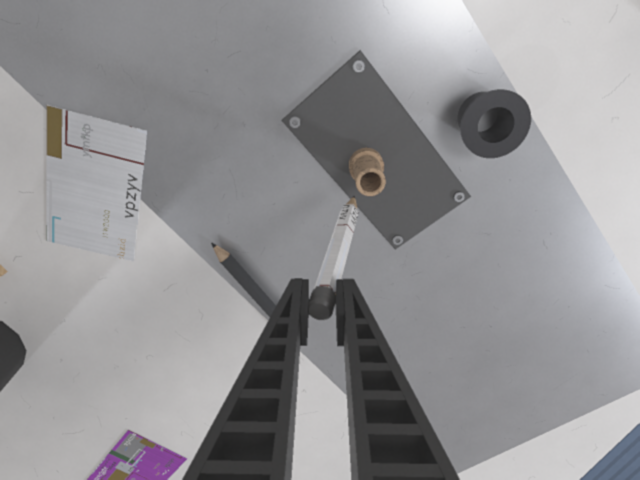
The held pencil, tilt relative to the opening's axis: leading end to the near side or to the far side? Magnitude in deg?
Near side, 1°
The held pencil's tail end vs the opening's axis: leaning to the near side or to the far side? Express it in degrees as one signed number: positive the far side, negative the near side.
1
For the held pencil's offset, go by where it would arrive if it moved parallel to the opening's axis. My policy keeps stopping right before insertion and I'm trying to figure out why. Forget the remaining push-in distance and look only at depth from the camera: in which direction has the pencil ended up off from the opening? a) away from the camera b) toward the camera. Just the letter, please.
a
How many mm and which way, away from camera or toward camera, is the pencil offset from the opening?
5 mm away from the camera.
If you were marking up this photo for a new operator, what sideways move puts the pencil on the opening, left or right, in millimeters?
Right, 10 mm
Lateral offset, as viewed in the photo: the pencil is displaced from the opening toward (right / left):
Left
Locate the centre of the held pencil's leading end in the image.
(354, 196)
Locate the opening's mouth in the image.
(370, 182)
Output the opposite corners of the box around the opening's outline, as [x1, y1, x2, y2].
[359, 172, 381, 192]
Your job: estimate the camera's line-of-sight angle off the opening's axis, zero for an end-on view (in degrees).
21°
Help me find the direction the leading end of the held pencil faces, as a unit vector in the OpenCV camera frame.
[0.20, -0.48, 0.85]
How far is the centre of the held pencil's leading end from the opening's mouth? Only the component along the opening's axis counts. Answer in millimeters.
2 mm
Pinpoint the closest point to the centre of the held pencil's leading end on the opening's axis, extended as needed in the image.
(371, 183)
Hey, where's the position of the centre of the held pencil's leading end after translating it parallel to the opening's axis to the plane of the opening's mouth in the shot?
(353, 195)
